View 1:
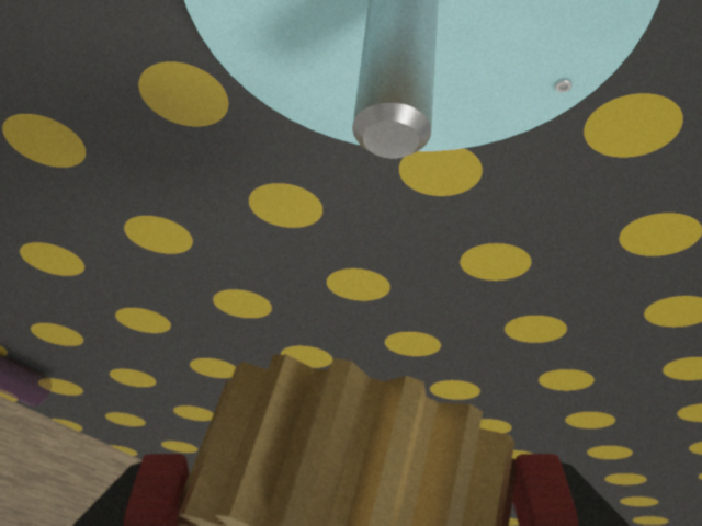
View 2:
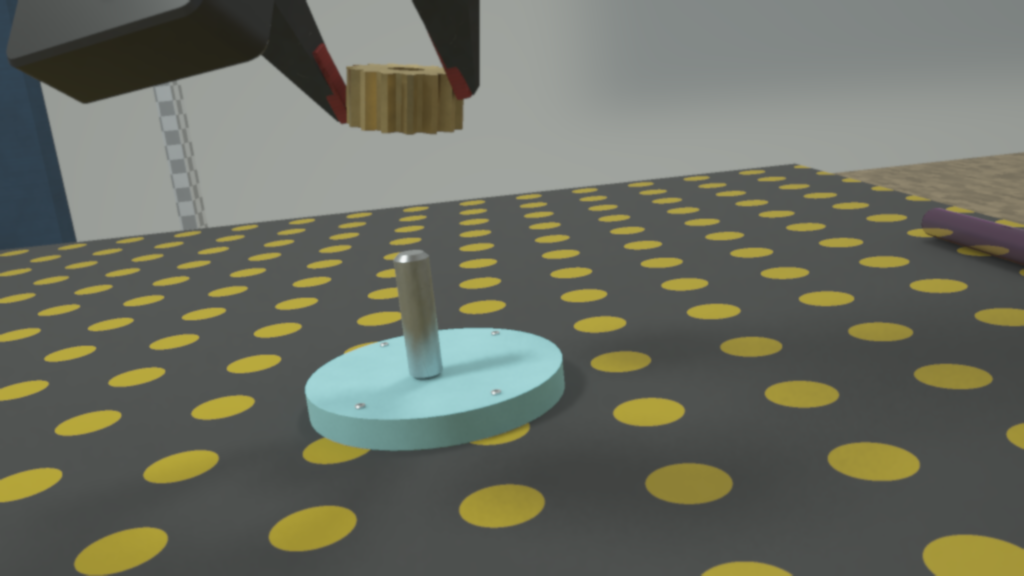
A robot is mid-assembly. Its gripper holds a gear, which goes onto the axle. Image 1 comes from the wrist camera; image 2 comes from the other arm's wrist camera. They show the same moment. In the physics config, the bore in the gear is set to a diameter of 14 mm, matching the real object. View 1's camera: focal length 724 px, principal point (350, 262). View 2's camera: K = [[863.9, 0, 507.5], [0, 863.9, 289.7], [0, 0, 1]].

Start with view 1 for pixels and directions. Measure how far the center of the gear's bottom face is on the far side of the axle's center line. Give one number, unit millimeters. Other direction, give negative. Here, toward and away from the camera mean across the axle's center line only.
9
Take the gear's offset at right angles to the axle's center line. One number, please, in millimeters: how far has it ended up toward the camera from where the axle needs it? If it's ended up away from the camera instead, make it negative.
-9 mm
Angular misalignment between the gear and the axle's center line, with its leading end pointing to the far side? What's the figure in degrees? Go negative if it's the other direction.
0.7
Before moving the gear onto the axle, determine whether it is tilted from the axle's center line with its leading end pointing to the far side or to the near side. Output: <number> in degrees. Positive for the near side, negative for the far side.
-0.7
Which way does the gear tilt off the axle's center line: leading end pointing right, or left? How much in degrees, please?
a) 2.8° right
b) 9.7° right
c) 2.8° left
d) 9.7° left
b
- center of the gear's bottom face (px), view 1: (368, 427)
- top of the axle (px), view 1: (390, 140)
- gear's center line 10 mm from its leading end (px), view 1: (350, 493)
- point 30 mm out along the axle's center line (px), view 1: (376, 293)
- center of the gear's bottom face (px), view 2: (405, 125)
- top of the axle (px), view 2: (410, 252)
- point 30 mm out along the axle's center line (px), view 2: (400, 174)
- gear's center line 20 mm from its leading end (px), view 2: (406, 71)
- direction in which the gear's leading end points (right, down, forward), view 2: [-0.05, 0.94, 0.33]
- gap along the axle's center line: 47 mm
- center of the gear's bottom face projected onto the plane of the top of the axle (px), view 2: (421, 247)
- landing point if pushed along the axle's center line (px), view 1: (390, 174)
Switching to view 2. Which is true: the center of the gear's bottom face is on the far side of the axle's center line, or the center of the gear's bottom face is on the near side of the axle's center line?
far side
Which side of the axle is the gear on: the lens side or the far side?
the far side
